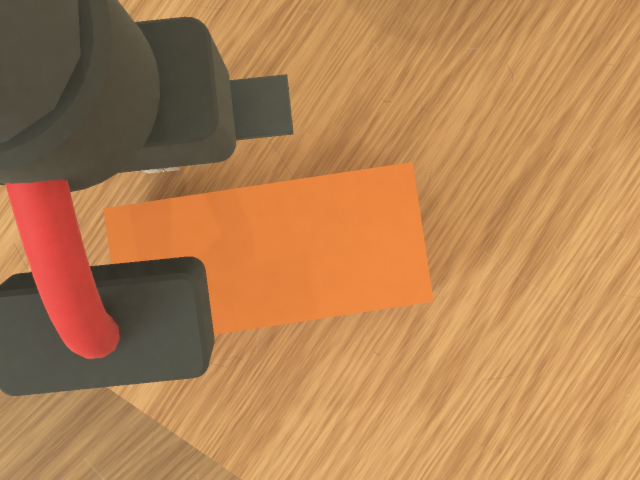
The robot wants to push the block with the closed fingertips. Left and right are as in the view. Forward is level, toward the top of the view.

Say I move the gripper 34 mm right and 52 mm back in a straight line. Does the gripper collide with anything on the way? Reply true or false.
true
